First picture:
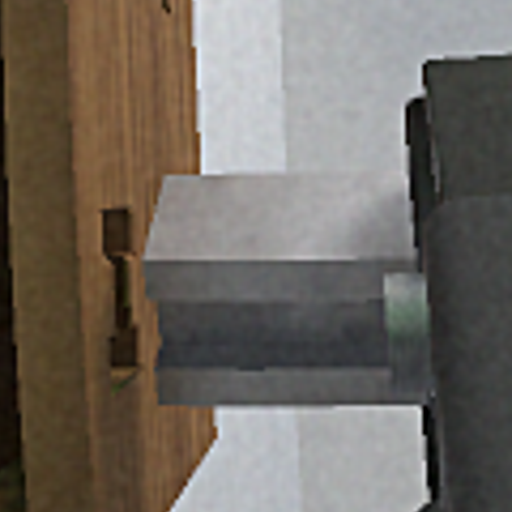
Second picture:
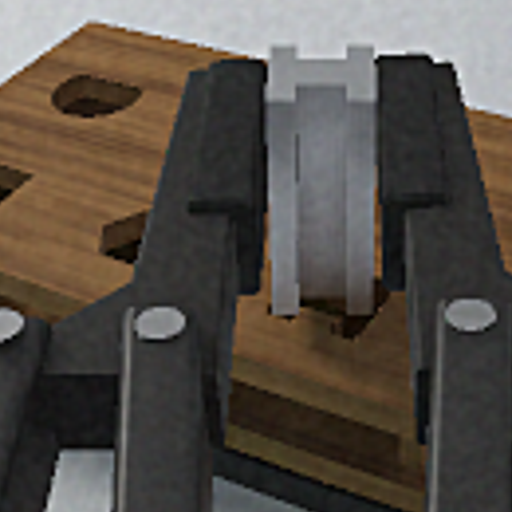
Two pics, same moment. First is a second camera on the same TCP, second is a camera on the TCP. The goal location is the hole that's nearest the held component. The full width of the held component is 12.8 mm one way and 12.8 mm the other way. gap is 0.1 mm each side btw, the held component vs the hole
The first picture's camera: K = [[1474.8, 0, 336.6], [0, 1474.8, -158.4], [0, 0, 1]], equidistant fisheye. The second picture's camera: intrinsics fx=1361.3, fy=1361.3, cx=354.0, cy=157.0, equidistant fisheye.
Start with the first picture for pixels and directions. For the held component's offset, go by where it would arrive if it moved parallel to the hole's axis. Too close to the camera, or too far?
Too close.

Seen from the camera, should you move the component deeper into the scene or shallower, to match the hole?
Deeper

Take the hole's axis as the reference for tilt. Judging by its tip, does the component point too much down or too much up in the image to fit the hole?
up
